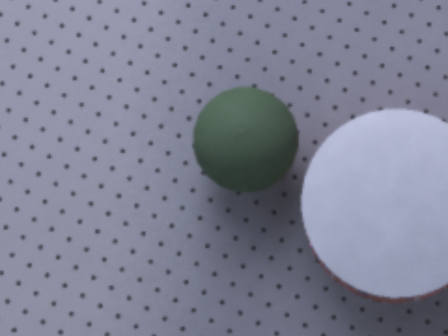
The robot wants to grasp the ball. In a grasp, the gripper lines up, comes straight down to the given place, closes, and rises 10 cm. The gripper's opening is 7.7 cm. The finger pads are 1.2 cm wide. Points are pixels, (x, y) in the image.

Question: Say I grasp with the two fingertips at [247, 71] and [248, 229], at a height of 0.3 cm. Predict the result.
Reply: It's held firmly, and lifts cleanly.
